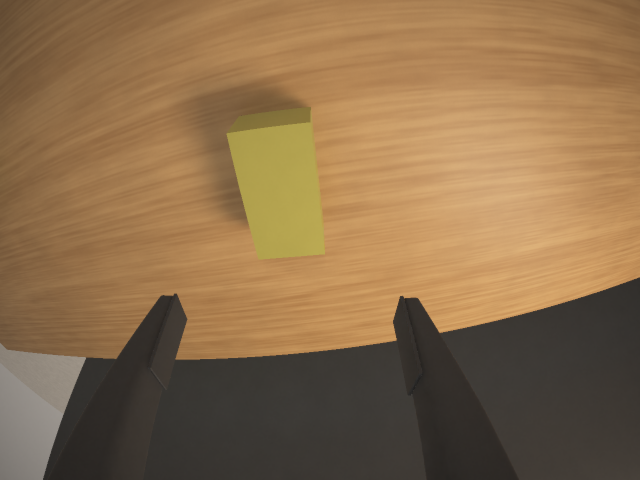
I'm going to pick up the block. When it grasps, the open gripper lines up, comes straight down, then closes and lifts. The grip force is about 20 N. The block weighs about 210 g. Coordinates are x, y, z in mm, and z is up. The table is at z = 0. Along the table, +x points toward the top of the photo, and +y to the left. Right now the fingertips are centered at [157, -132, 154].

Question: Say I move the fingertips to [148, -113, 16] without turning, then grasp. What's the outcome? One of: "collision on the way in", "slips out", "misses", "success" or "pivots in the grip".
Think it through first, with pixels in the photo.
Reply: Open fingertips: [218, 176] and [332, 174]
Their height above the table: 16 mm
Way in: clear.
The fingers overlap it by 25 mm from their tips.
Width at the pads: 55 mm
Once gripped, the pads press on it about 5° from head-on.
Weight: about 210 g
Center of mass: [282, 186], 8 mm horizontally from the middle of where it's gripped
The pads can hold that.
Answer: success

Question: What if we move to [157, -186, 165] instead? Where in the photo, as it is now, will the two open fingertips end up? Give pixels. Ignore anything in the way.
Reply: [312, 330] and [517, 318]

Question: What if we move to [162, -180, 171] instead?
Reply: [293, 337] and [515, 324]

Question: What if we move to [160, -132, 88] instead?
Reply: [215, 213] and [373, 213]

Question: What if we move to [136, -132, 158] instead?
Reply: [194, 342] and [390, 344]

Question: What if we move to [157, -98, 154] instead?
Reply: [118, 302] and [314, 311]

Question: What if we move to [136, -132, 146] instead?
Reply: [199, 321] and [385, 323]

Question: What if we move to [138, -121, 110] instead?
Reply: [197, 268] and [357, 270]

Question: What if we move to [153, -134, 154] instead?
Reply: [190, 313] and [399, 315]
